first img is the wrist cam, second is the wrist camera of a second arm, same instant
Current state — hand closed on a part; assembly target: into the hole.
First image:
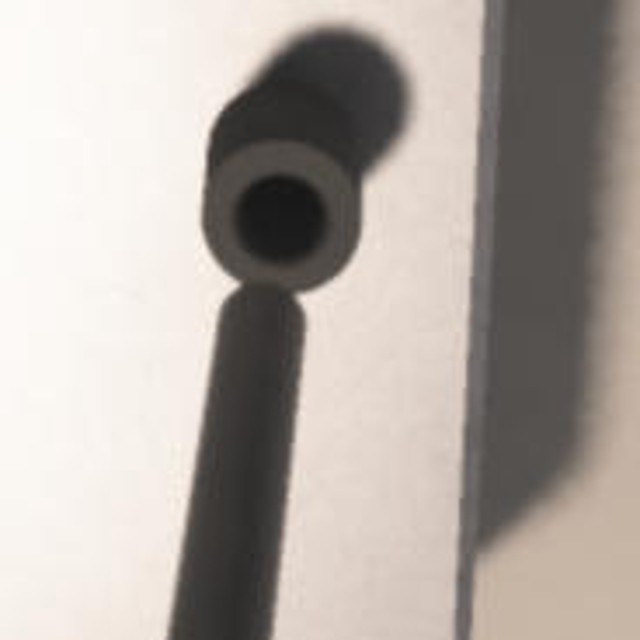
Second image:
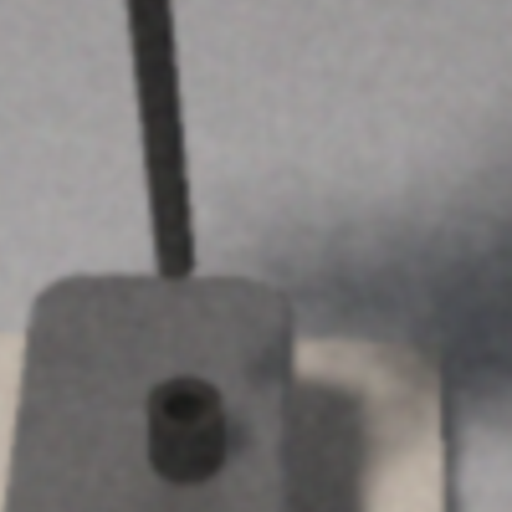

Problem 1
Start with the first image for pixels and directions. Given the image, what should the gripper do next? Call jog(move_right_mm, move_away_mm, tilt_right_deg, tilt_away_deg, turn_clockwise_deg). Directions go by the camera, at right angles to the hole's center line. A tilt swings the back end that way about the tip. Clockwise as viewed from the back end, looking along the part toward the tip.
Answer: jog(0.8, 3.0, 2, -2, 0)

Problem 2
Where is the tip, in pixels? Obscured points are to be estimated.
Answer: (262, 319)

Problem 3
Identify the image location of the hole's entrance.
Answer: (281, 220)

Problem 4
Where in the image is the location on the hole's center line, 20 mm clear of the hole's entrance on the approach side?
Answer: (274, 366)

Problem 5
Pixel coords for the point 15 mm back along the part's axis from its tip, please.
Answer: (244, 457)

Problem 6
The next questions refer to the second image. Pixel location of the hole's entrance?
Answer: (185, 404)

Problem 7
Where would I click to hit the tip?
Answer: (176, 268)

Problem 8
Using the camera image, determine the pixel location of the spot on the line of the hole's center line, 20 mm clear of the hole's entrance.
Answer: (180, 289)

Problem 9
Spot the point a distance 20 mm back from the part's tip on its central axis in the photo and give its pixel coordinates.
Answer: (163, 143)

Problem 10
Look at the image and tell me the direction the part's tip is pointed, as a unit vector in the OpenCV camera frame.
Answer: [0.04, 0.58, 0.82]

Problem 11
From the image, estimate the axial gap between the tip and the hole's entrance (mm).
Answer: 20.6

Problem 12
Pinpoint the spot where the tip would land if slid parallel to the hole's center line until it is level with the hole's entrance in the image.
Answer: (181, 386)

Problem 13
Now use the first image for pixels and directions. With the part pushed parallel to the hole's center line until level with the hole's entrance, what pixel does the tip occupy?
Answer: (271, 171)

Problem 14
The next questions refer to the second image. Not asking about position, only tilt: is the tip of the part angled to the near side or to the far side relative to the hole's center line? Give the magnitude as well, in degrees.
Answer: 2 degrees to the far side

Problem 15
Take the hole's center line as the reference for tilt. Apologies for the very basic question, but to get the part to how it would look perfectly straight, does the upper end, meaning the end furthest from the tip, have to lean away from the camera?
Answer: Yes
